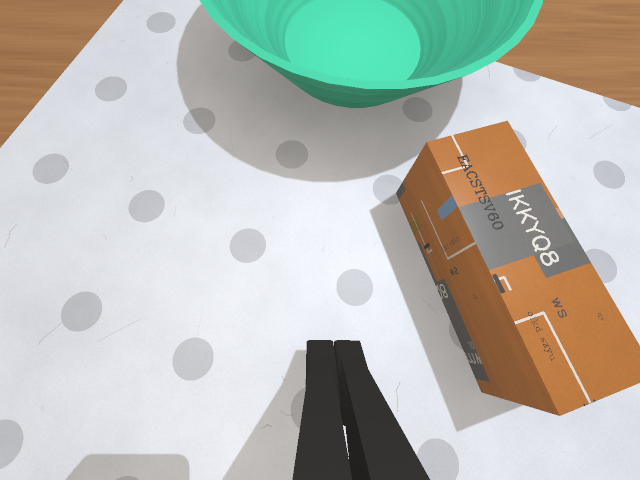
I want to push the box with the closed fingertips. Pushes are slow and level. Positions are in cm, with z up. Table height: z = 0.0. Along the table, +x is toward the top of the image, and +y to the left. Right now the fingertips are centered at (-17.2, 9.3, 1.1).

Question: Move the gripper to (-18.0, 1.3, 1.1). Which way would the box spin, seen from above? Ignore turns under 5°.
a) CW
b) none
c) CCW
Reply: c

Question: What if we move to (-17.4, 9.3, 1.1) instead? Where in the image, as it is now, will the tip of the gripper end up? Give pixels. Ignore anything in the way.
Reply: (333, 354)

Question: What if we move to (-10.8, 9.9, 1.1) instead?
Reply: (317, 195)

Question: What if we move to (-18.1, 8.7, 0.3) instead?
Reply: (346, 373)
